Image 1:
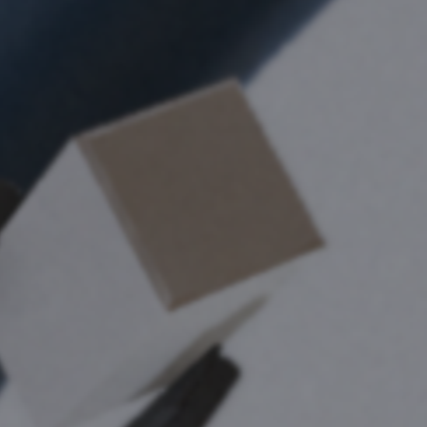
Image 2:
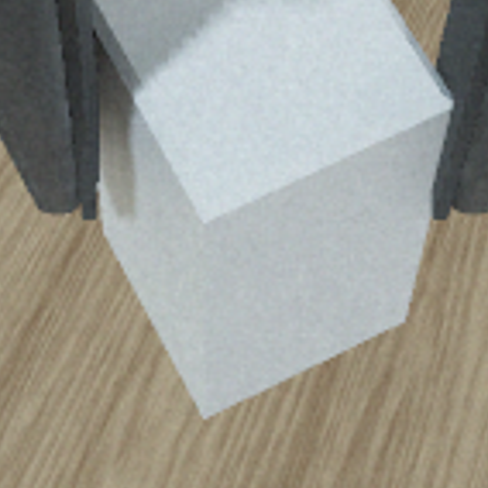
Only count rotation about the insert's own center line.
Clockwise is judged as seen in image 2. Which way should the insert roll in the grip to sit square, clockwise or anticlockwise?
clockwise
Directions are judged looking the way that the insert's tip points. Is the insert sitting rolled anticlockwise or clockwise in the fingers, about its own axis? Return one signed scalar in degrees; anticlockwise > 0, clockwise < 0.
+27
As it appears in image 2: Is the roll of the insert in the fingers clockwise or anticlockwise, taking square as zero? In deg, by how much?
anticlockwise, 27°
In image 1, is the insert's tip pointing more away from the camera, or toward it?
toward
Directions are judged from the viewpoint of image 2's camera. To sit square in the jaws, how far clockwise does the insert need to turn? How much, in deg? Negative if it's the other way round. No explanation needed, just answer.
+27
